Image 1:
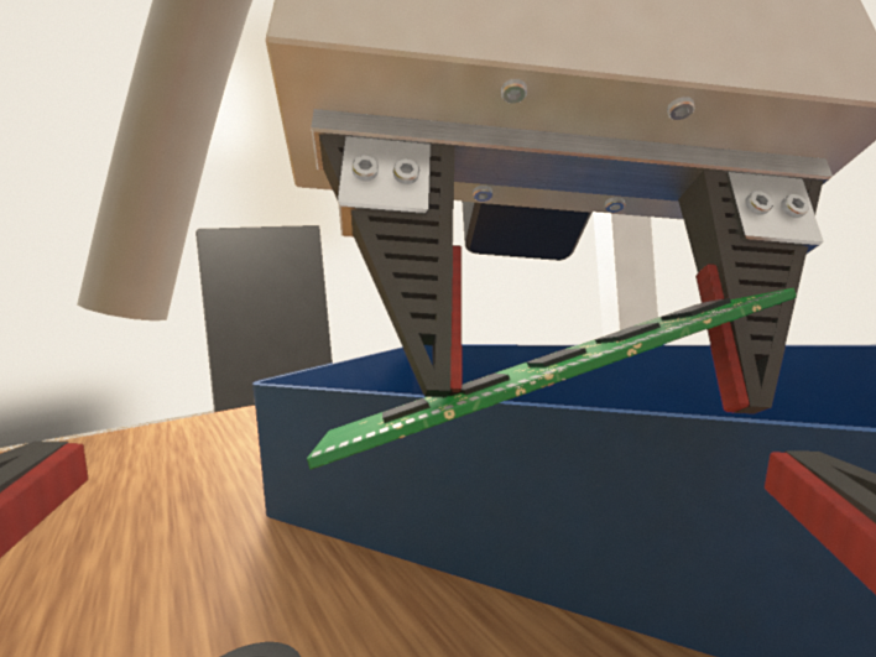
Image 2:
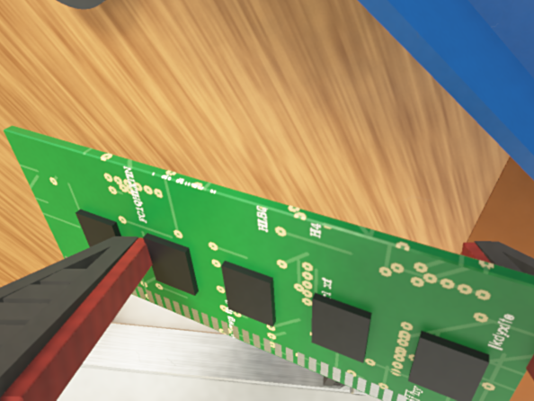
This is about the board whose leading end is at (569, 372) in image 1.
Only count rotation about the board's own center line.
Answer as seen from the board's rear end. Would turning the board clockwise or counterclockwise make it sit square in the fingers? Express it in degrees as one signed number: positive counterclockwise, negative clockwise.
+22
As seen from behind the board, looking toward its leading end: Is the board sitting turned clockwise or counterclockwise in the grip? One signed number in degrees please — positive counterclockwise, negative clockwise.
-22
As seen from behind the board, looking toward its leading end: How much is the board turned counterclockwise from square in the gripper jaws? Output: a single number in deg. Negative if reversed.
-22
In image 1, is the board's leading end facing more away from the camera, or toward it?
Toward
